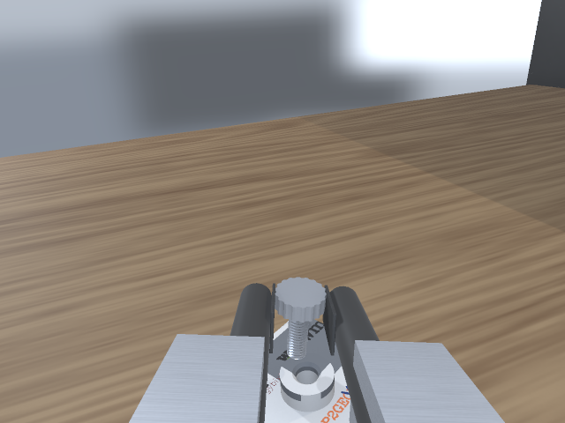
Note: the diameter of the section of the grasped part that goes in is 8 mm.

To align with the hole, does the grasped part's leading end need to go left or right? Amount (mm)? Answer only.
right, 4 mm
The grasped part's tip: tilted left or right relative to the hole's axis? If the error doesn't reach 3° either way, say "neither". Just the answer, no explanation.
left
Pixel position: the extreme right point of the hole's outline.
(318, 372)
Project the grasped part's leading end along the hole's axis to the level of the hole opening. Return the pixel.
(297, 365)
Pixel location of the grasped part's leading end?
(296, 352)
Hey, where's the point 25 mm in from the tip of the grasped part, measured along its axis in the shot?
(300, 301)
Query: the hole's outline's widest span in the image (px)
23 px
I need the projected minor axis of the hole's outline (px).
18 px
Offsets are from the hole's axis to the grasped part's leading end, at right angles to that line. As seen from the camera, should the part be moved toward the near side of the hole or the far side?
near
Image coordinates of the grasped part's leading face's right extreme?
(306, 353)
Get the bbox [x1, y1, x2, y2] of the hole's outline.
[295, 364, 318, 381]
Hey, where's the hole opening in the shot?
(306, 372)
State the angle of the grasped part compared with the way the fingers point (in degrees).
75°
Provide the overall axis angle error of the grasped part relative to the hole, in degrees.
5°
